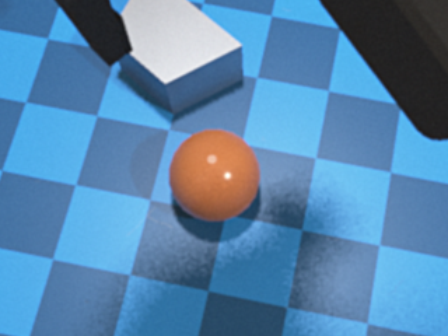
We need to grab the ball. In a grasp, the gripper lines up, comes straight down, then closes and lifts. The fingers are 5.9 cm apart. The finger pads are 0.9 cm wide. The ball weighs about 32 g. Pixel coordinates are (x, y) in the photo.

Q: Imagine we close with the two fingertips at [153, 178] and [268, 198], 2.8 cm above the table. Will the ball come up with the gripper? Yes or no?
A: Yes
